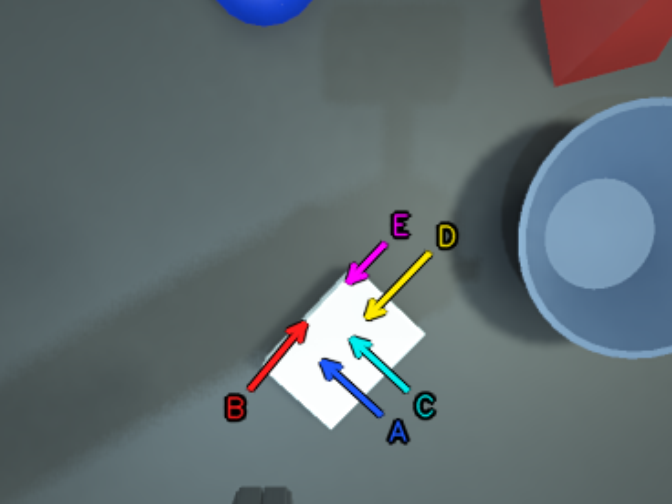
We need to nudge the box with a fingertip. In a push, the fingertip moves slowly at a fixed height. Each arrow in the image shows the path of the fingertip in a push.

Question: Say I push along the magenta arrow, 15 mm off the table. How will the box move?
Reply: It slides, and turns counterclockwise by about 15° (seen from above).
